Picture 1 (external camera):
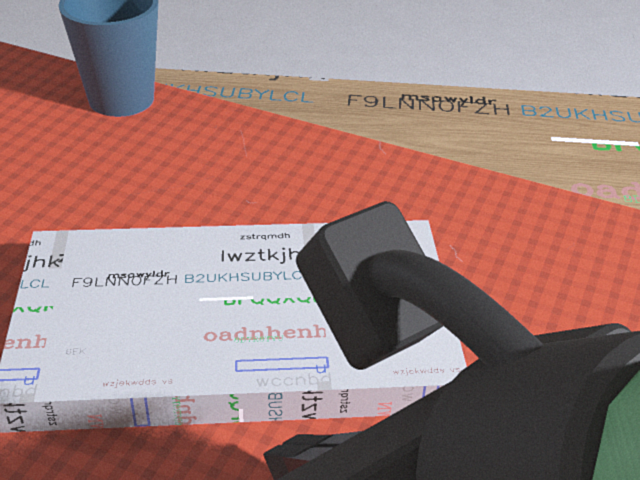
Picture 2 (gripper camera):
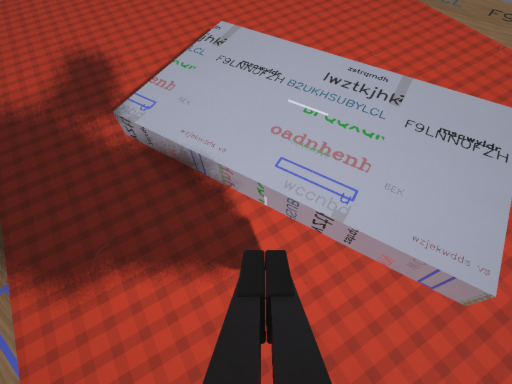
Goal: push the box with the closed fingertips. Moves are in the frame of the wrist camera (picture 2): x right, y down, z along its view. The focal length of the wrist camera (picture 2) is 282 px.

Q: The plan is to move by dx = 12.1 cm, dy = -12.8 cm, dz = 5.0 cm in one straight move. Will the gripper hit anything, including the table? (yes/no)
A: yes

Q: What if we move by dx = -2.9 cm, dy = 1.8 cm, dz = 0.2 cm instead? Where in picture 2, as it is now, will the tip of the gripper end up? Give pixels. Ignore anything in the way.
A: [201, 308]

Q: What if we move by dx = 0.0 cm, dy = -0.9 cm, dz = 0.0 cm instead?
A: [265, 248]
